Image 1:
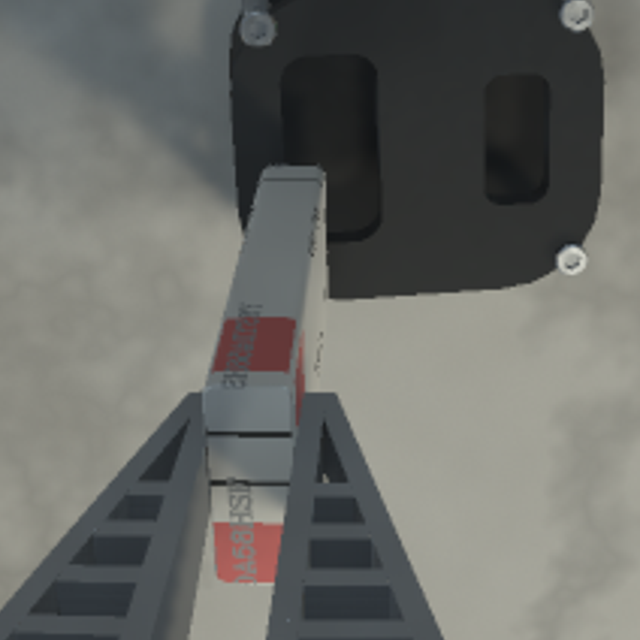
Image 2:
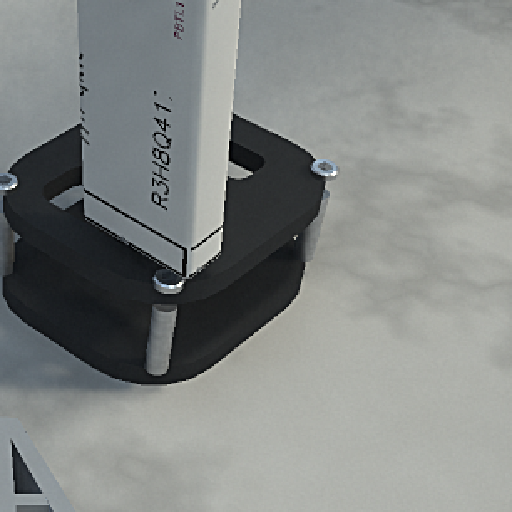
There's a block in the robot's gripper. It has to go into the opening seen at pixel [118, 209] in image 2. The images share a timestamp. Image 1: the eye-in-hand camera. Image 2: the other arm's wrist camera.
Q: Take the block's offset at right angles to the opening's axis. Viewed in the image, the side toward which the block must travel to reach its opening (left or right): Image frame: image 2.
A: Left

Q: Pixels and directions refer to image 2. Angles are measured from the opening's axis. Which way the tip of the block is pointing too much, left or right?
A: It points too much to the right.

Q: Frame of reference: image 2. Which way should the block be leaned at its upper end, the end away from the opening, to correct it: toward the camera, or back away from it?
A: Back away from it

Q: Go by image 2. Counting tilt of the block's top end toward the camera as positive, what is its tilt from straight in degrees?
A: 5°

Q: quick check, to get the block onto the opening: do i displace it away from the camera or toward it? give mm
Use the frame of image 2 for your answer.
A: away from the camera, 15 mm
